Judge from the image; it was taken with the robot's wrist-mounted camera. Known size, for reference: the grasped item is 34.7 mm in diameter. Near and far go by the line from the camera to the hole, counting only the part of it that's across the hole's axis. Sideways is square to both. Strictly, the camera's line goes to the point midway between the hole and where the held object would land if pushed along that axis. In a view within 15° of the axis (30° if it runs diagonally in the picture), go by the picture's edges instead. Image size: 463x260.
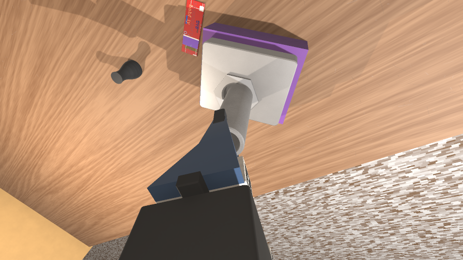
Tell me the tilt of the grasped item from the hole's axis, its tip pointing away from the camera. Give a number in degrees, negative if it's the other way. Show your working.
Tip at (239, 96)
50 mm back along its center line: (234, 113)
If it were straight, that would be at (229, 115)
The difference has a component of 3.4 px nearer to the camera
At about 0.73 px/mm, that's 3.4 / 0.73 = 4.7 mm
Its back end leans asin(4.7 / 50) = 5° that way, so its tip points further from the camera
Final answer: 5
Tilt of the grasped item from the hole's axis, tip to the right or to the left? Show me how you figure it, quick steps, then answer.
Tip at (239, 96)
50 mm back along its center line: (234, 113)
If it were straight, that would be at (229, 115)
The difference has a component of 3.2 px to the right
At about 0.88 px/mm, that's 3.2 / 0.88 = 3.6 mm
Its back end leans asin(3.6 / 50) = 4° that way, so its tip points to the left
Final answer: Left
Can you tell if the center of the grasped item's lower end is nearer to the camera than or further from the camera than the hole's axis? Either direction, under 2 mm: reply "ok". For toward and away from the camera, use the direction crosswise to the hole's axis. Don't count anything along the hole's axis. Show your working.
Tip at (239, 96), hole at (235, 96)
Gap along the axis ≈ 2.8 mm
Pushed straight in, it lands at (240, 95)
Its miss has a component of 3.0 px nearer to the camera
Scale that way ≈ 0.66 px/mm
Offset = 3.0 / 0.66 = 4.5 mm
Final answer: Nearer
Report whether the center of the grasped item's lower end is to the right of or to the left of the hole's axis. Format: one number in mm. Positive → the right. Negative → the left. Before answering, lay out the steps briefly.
Tip at (239, 96), hole at (235, 96)
Gap along the axis ≈ 2.8 mm
Pushed straight in, it lands at (240, 95)
Its miss has a component of 3.6 px to the right
Scale that way ≈ 0.75 px/mm
Offset = 3.6 / 0.75 = 4.8 mm
Final answer: 4.8
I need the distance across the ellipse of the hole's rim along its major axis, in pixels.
26 px
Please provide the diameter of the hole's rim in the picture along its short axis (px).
23 px
